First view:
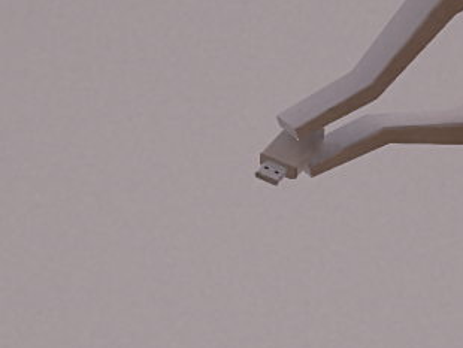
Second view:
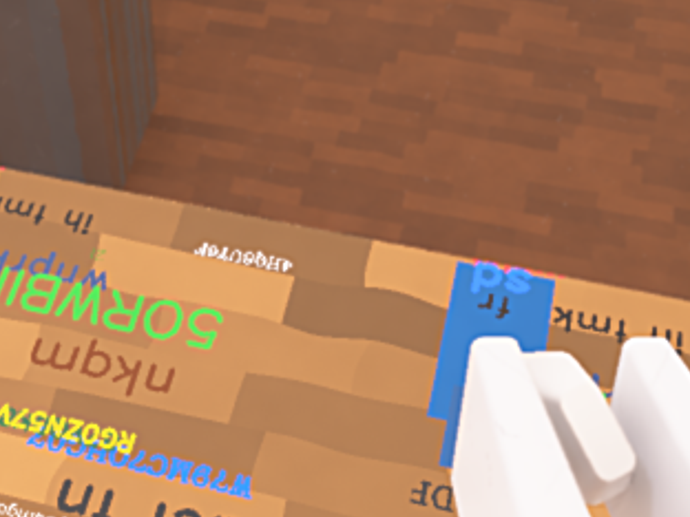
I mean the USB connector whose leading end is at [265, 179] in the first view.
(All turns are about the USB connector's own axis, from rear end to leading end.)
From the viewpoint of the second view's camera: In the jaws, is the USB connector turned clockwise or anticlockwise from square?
Anticlockwise
